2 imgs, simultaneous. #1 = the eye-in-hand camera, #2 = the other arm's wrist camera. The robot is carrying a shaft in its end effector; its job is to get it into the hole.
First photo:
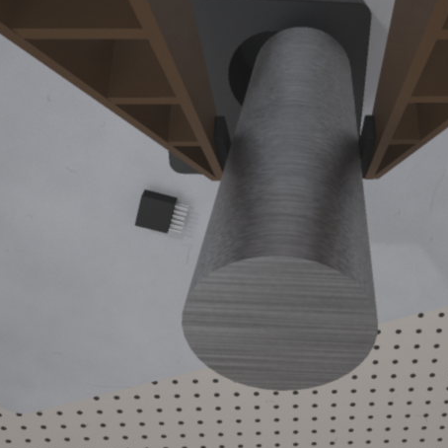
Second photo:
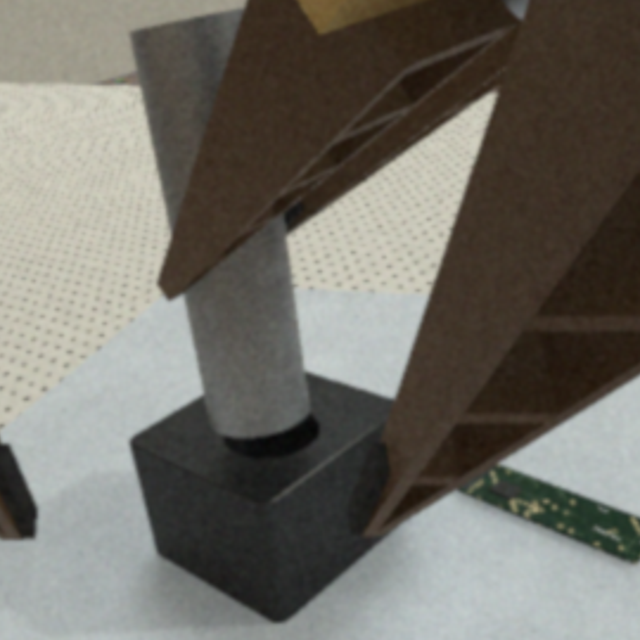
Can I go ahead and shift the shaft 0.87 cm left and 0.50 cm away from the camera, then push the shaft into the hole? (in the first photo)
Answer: Not yet. Swing the shaft's tail end 3 degrees right and 6 degrees towards the camera, pivoting on its tip. Then make that move, and guide it straight in.
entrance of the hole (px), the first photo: [274, 77]
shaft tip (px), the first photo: [302, 74]
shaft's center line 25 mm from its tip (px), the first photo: [299, 111]
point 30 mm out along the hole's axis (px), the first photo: [271, 109]
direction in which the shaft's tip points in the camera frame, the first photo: [0.00, -0.54, 0.84]
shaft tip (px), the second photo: [259, 414]
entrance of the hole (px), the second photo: [271, 431]
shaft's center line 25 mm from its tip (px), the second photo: [245, 330]
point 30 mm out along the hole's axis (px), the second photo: [260, 341]
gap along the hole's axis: 1.22 cm
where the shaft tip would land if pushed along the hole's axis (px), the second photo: [264, 449]
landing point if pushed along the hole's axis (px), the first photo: [302, 63]
